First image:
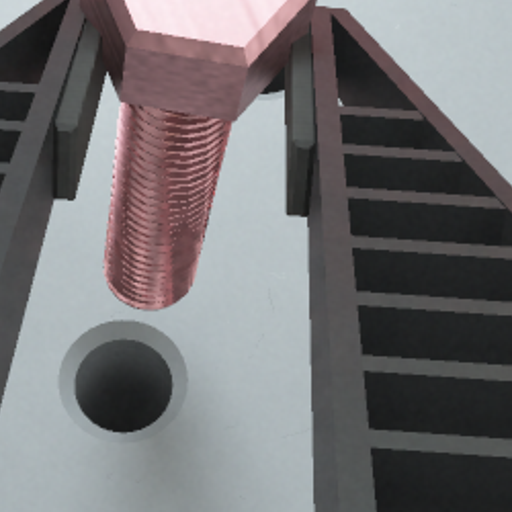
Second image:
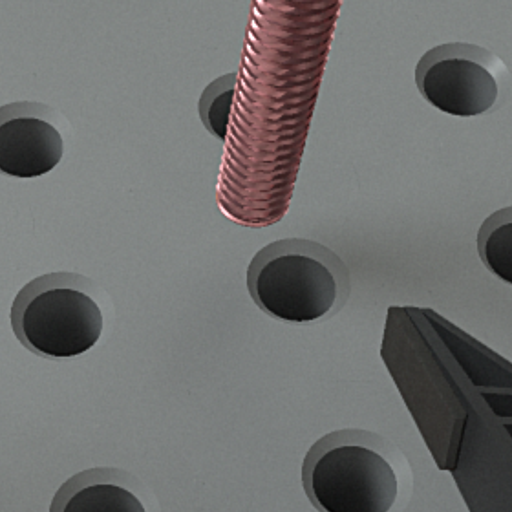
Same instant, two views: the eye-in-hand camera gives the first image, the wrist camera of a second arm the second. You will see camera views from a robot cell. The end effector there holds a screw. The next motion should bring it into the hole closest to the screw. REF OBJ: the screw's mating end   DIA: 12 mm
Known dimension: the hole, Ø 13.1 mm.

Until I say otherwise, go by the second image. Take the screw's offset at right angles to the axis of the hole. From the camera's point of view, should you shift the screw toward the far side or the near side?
The near side
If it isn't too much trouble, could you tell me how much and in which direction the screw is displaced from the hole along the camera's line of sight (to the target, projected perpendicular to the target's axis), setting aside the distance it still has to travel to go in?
3 mm away from the camera
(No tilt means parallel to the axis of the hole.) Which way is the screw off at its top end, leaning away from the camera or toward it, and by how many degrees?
Away from the camera, 4°
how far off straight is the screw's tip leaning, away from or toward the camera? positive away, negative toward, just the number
-4°
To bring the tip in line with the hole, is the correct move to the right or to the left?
Right
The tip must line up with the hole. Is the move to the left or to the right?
Right
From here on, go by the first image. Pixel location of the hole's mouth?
[123, 380]
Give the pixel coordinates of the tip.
[149, 268]
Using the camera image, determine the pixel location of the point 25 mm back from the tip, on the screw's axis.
[163, 187]
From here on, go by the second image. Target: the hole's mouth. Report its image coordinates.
[298, 281]
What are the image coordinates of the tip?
[251, 200]
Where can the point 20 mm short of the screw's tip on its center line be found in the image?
[272, 106]
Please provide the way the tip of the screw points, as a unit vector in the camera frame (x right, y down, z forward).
[-0.01, 0.49, 0.87]
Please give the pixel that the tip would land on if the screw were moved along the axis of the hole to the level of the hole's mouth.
[240, 253]
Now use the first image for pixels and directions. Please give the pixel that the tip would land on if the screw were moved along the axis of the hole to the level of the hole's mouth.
[150, 308]
